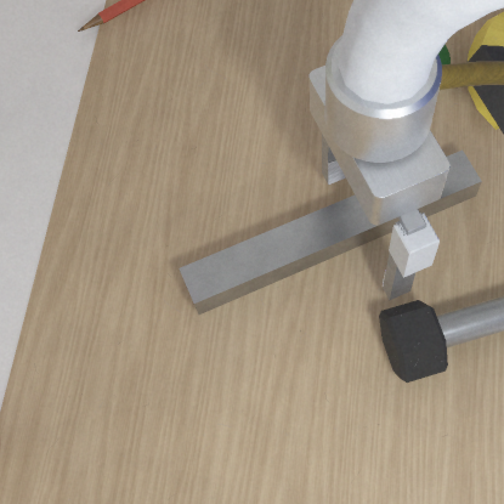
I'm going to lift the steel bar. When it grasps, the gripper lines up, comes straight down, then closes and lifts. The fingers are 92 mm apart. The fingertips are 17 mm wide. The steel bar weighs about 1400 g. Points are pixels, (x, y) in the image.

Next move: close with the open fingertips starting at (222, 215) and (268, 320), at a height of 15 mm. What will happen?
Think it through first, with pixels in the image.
Way in: clear.
The fingers overlap it by 9 mm from their tips.
Width at the pads: 30 mm
Once gripped, the pads press on it head-on.
Weight: about 1400 g
Center of mass: (333, 230), 73 mm horizontally from the middle of where it's gripped
That's more twist than the pads can resist.
Answer: It swings in the fingers, since they grip too far from its center of mass.
